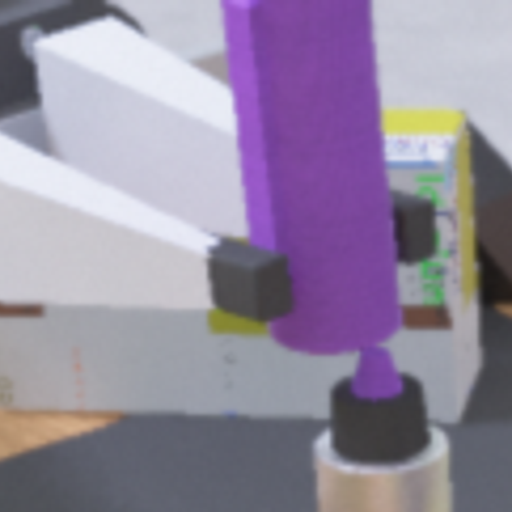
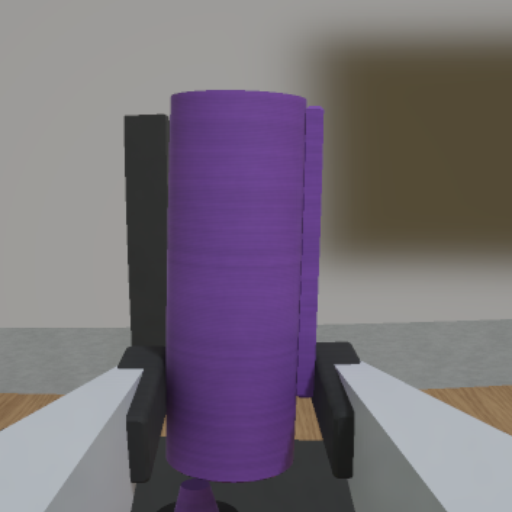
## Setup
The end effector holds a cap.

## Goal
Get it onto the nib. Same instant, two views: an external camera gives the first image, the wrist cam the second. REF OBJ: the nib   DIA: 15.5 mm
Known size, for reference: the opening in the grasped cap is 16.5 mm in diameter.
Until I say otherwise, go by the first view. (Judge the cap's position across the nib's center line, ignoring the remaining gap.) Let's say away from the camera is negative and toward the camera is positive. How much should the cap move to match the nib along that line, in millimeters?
-2.3 mm
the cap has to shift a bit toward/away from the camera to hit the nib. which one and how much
away, 2.3 mm
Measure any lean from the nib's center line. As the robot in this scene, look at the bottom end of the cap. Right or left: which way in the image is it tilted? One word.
right
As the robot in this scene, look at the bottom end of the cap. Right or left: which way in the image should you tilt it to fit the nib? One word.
left
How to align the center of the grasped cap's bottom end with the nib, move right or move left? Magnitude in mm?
5.5 mm right
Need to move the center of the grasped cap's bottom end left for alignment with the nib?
no
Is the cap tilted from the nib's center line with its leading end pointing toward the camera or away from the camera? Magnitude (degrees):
2° away
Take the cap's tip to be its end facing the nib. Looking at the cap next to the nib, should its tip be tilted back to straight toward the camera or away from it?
Its tip should be tilted back toward the camera.
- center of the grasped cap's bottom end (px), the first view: (336, 327)
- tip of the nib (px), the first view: (374, 352)
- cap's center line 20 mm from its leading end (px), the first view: (322, 200)
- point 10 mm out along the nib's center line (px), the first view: (370, 289)
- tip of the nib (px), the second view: (195, 484)
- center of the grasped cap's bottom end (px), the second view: (229, 458)
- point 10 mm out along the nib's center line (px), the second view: (192, 425)
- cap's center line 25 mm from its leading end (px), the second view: (233, 299)
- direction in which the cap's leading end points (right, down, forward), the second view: [-0.03, 0.99, 0.12]
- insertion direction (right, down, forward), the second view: [0.02, 0.99, 0.12]
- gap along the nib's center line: 5.2 mm
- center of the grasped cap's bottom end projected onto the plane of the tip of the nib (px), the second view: (230, 488)
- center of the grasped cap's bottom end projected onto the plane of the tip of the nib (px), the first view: (338, 360)
